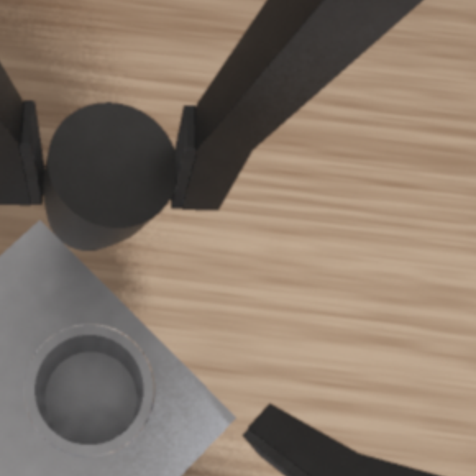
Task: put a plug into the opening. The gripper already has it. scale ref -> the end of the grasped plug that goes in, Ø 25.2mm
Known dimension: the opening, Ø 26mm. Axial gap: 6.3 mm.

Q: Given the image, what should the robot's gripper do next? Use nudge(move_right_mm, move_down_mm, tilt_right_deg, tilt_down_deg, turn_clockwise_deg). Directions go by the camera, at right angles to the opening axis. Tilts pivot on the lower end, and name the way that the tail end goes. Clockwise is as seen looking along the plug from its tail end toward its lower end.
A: nudge(0.7, 42.0, -11, -1, 0)
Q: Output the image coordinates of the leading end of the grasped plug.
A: (86, 212)
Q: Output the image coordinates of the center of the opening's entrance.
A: (89, 388)
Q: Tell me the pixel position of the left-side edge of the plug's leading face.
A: (46, 209)
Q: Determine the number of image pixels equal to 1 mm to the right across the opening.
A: 4.2
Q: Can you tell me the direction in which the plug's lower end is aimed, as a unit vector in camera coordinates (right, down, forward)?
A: [-0.19, 0.23, 0.96]
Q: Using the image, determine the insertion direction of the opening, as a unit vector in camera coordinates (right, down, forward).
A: [0.00, 0.25, 0.97]
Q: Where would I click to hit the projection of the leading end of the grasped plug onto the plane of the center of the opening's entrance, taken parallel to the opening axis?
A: (87, 220)
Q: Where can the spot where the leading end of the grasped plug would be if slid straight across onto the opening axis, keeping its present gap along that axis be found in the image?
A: (88, 386)
